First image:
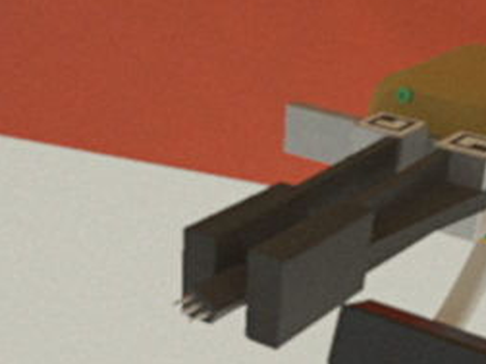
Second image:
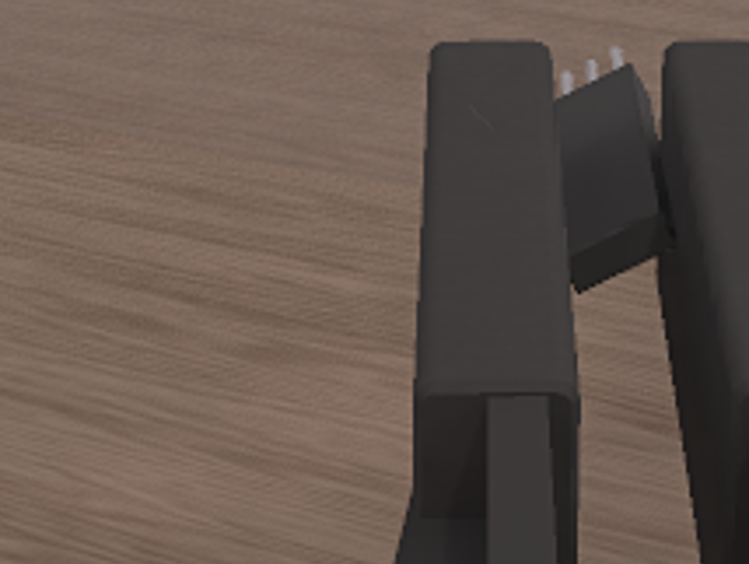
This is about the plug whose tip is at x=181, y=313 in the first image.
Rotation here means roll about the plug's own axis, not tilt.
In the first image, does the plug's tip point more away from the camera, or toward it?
toward
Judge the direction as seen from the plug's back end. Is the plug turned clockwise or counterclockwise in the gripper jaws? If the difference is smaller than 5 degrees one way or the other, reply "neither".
counterclockwise
